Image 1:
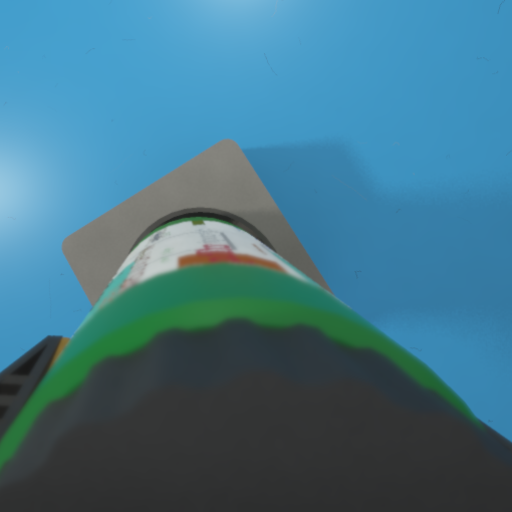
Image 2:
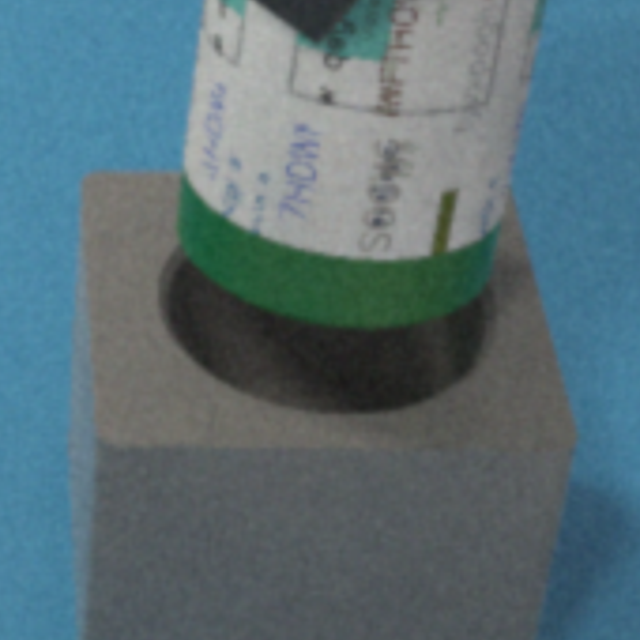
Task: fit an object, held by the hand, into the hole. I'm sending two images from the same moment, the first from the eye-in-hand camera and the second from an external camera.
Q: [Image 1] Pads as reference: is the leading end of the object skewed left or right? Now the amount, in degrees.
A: 0 degrees

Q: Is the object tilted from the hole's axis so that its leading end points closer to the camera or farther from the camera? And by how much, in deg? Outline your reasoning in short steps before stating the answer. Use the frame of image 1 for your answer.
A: Leading end at (199, 301)
50 mm back along its center line: (209, 361)
If it were straight, that would be at (180, 363)
The difference has a component of 11.3 px closer to the camera
At about 4.2 px/mm, that's 11.3 / 4.2 = 2.7 mm
Its rear end leans asin(2.7 / 50) = 3° that way, so its leading end points farther from the camera
Final answer: Farther, 3 degrees
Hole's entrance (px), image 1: (202, 292)
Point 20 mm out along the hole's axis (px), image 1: (197, 308)
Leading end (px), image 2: (331, 248)
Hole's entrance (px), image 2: (326, 302)
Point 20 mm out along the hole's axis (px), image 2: (336, 221)
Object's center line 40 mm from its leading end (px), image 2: (362, 63)
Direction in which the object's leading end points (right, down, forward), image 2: [-0.06, 0.86, 0.50]
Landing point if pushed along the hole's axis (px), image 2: (325, 301)
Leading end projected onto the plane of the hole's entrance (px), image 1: (202, 291)
